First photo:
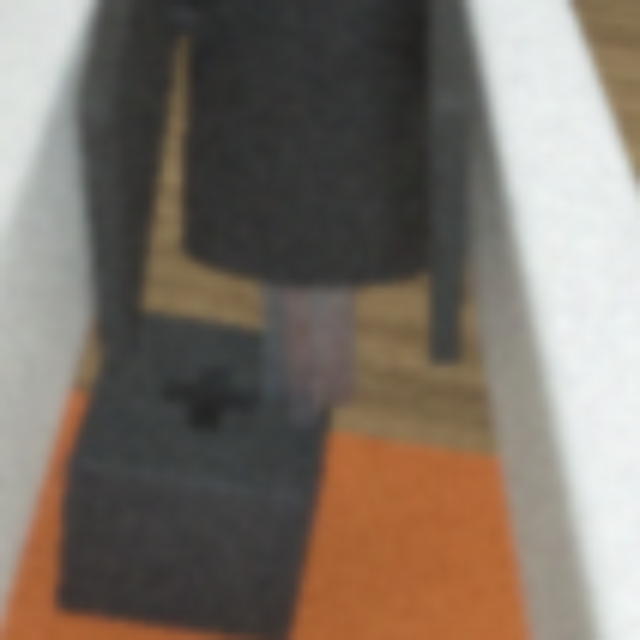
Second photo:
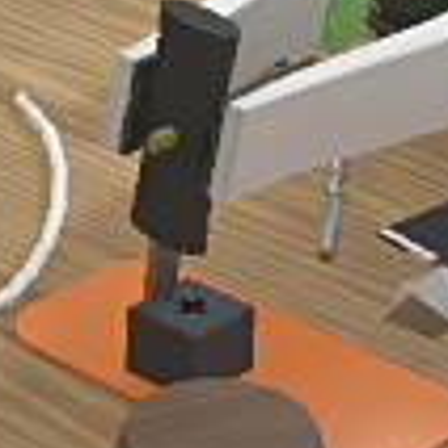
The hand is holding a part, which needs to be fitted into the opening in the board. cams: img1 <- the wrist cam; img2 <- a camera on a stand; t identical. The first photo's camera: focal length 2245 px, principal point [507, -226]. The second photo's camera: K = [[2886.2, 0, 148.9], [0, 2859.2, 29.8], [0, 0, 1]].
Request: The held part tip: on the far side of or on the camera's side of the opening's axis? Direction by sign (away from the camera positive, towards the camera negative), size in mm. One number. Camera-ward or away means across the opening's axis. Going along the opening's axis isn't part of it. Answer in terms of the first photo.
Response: 1

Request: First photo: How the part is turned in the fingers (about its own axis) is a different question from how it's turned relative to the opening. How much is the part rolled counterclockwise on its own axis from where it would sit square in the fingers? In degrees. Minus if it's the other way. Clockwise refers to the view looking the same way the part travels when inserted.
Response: -7.3

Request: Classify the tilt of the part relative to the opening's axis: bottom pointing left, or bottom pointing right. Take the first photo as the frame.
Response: right

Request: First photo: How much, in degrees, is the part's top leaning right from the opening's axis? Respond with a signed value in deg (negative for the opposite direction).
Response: -6.1

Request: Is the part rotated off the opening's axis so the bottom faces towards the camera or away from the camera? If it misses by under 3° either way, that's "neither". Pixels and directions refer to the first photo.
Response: neither

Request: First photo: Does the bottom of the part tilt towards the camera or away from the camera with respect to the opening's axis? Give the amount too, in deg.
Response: away, 1.4°
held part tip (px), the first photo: [309, 395]
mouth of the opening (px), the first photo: [209, 396]
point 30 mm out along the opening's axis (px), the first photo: [240, 88]
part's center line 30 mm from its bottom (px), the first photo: [305, 92]
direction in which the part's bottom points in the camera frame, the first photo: [-0.03, 0.89, 0.46]
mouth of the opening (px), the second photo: [191, 306]
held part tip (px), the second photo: [158, 293]
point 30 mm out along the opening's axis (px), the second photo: [195, 181]
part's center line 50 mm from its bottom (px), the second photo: [189, 90]
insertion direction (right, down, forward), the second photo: [-0.02, 0.91, 0.42]
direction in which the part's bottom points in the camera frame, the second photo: [-0.12, 0.88, 0.45]
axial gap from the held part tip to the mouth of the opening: 0 mm
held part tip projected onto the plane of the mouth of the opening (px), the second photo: [158, 295]
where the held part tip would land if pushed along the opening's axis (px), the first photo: [309, 400]

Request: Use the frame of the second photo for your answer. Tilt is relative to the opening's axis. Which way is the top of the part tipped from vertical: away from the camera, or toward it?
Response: toward

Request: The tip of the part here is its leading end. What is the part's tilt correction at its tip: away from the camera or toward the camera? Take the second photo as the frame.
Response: The tip needs 2.4° toward the camera.
